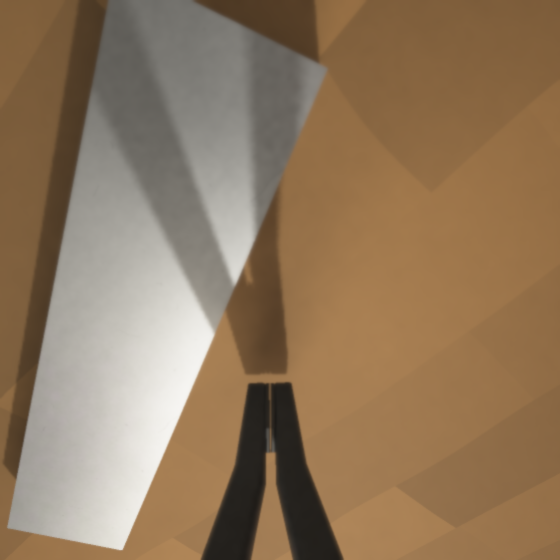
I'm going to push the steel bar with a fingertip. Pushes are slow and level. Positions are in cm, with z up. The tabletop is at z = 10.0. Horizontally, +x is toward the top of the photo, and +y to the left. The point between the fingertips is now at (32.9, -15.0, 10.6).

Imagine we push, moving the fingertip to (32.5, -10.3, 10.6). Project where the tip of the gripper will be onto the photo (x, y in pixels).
(110, 407)

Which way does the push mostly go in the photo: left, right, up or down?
left

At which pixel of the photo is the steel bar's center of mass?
(127, 351)

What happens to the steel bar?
It slides, and turns clockwise by about 20° (seen from above).
